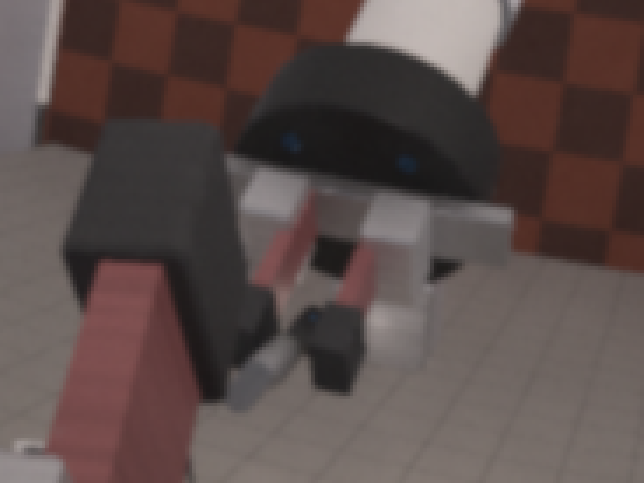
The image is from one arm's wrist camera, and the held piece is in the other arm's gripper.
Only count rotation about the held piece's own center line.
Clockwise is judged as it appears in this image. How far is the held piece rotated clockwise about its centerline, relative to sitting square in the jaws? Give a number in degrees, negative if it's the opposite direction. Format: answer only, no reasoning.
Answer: 28
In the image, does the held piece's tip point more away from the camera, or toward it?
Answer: toward
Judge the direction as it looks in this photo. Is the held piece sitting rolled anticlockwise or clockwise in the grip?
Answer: clockwise
